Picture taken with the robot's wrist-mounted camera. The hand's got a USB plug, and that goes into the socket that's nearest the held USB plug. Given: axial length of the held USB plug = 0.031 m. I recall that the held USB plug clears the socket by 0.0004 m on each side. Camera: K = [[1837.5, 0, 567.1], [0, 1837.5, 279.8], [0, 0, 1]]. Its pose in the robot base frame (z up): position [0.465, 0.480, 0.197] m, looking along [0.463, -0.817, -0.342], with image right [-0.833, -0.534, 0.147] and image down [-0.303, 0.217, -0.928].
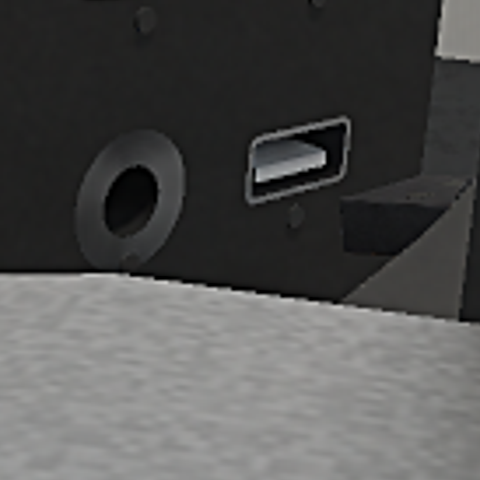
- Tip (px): (383, 212)
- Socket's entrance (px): (299, 159)
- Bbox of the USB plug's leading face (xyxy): [337, 173, 427, 253]
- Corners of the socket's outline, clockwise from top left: (254, 142), (347, 121), (341, 175), (248, 199)
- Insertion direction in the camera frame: [-0.83, -0.30, 0.46]
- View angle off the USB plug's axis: 53.2°
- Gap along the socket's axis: 14 mm
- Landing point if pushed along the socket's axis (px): (262, 168)
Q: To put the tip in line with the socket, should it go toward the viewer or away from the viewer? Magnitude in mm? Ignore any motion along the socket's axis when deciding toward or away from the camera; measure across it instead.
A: Away, 5 mm
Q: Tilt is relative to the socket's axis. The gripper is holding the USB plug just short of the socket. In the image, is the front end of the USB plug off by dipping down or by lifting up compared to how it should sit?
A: down
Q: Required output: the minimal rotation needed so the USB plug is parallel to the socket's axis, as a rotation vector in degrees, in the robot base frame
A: [0, -14, -1]
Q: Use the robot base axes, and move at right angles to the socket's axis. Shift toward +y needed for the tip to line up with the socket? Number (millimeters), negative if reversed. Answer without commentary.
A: -5
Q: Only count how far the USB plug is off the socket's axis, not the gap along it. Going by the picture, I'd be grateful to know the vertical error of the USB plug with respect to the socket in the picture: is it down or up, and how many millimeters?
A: Down, 2 mm
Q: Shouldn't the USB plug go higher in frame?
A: Yes
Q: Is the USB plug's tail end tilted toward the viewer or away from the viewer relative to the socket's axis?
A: Toward
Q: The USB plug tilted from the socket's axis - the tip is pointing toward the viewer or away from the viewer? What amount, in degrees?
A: Away, 4.1°
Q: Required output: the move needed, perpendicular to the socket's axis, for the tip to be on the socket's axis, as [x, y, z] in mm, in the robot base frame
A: [0.0, -4.9, 0.0]
